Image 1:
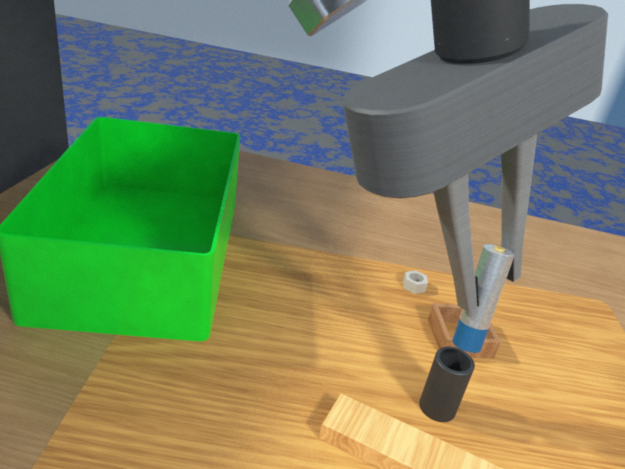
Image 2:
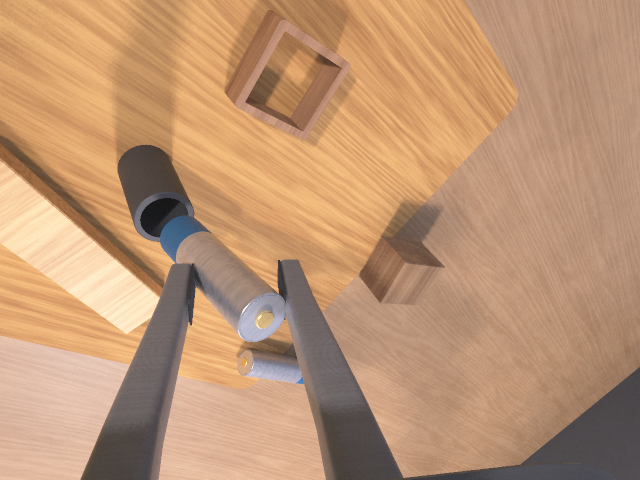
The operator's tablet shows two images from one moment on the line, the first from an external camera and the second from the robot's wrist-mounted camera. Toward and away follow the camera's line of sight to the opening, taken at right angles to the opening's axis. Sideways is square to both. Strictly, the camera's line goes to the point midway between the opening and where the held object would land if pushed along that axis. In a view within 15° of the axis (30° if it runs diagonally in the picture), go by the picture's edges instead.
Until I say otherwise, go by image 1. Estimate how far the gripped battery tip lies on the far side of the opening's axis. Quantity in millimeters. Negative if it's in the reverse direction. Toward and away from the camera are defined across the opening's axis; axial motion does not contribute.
2.7
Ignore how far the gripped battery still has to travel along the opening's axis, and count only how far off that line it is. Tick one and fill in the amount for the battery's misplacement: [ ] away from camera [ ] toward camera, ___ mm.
Away from camera, 2.7 mm
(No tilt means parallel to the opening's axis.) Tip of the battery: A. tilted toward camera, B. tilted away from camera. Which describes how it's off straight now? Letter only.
A
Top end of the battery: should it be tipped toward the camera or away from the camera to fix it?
toward
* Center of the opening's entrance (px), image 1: (455,359)
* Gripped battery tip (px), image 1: (466,345)
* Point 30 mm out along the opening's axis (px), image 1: (468,323)
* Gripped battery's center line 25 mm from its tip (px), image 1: (478,309)
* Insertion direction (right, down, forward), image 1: [-0.14, 0.84, 0.52]
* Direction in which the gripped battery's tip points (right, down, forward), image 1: [-0.20, 0.93, 0.32]
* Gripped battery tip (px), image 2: (181,235)
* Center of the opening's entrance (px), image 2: (164,218)
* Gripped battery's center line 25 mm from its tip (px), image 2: (208,262)
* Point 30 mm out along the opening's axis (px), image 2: (181,261)
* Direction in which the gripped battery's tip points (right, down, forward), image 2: [-0.60, -0.42, 0.69]
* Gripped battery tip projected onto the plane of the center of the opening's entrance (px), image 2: (174,219)
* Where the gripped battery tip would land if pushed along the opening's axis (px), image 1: (461,359)
